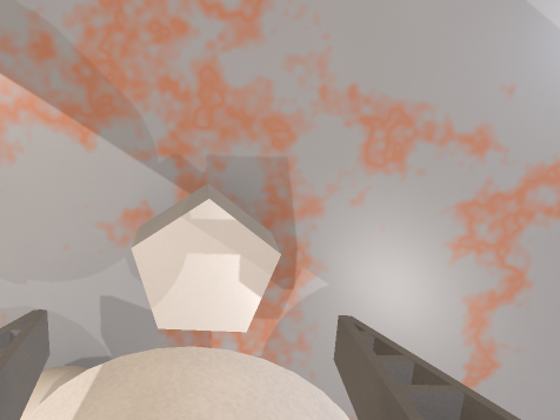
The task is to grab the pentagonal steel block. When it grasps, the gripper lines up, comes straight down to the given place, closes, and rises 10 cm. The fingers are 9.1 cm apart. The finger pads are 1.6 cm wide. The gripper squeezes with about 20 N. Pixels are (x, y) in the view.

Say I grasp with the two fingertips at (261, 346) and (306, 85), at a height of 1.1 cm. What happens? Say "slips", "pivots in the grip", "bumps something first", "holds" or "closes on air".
slips
